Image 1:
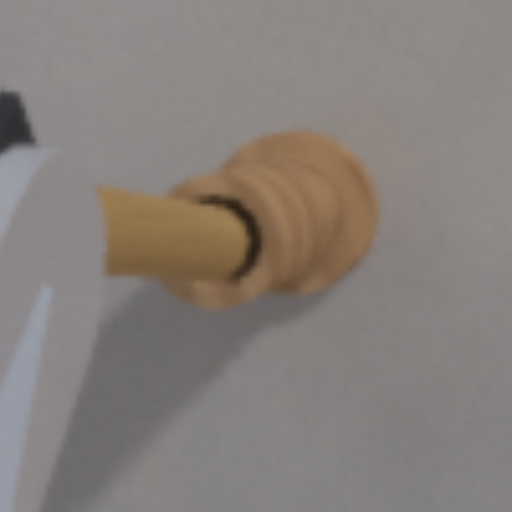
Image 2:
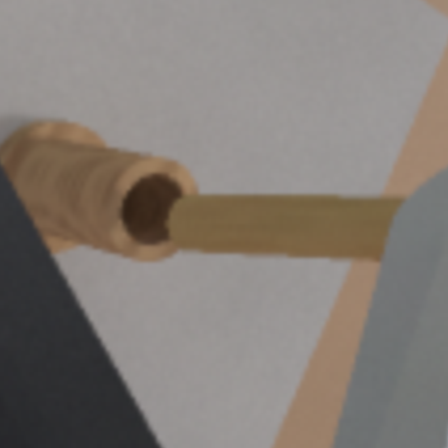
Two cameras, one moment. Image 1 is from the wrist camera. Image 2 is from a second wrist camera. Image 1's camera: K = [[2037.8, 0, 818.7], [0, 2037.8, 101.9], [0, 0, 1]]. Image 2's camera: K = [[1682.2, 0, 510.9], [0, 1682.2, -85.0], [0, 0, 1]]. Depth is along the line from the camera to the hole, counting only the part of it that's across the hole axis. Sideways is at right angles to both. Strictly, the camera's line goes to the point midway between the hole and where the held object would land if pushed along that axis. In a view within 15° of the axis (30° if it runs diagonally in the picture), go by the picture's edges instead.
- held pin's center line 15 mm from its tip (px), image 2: (287, 225)
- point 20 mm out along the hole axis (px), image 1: (125, 274)
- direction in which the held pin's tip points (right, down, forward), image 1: [0.01, 0.11, 0.99]
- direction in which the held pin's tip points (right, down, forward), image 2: [-0.74, 0.10, 0.67]
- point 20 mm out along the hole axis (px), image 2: (259, 234)
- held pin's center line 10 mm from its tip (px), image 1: (166, 238)
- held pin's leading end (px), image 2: (191, 222)
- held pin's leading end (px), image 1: (209, 243)
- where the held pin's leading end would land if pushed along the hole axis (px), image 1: (230, 235)
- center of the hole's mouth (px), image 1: (213, 242)
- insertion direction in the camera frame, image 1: [0.01, -0.05, 1.00]

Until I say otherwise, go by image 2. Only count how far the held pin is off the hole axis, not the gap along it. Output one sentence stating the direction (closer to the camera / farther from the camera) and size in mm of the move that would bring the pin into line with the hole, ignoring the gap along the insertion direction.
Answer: Move it 1.4 mm closer to the camera.
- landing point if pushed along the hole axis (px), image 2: (164, 216)

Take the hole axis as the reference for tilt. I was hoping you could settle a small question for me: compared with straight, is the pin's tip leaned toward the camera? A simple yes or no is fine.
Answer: Yes

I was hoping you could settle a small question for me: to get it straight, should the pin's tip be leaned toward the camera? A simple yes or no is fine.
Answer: No
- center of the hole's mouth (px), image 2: (154, 209)

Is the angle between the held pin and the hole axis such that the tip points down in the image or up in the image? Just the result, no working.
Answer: down

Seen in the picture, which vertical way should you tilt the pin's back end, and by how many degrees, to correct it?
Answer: Down, 7.0°

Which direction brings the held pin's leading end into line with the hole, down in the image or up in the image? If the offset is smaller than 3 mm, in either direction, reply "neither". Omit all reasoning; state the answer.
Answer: neither
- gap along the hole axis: 5.4 mm
